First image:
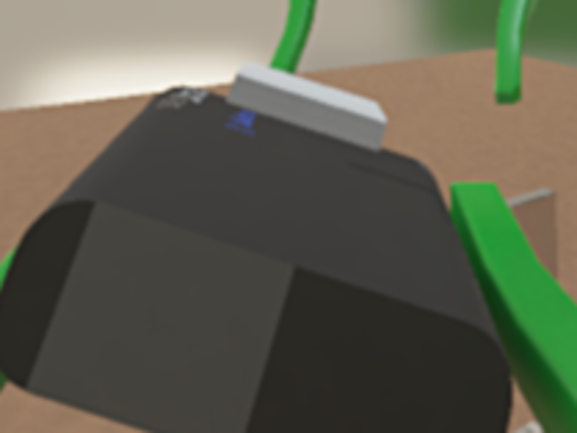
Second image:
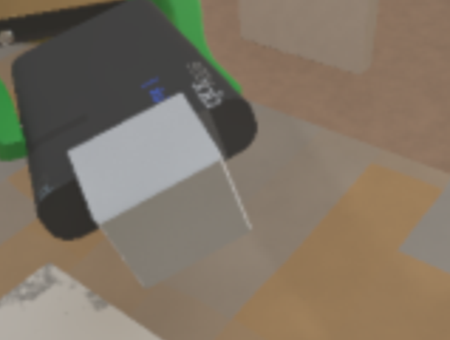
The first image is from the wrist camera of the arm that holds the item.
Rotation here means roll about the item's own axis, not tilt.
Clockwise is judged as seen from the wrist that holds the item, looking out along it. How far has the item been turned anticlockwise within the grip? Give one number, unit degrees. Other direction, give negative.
-19
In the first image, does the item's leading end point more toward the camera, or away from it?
away
